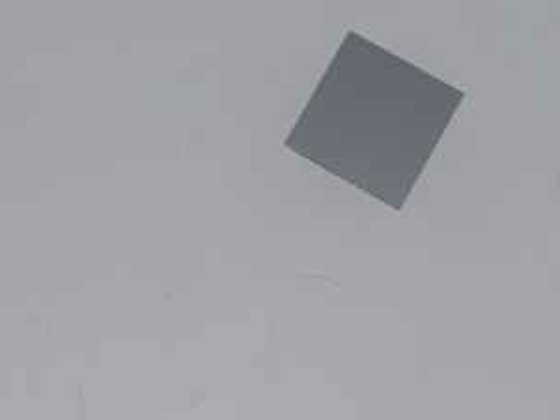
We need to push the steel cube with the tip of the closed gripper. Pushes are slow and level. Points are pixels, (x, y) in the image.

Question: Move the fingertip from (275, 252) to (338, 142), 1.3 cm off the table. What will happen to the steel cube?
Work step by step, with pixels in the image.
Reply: In the image, it goes mostly up.
The center of mass is at (375, 126).
The push's line passes left of the center of mass.
Pushing up, left of the center of mass, turns it clockwise.
Answer: It slides, and turns clockwise by about 30° (seen from above).
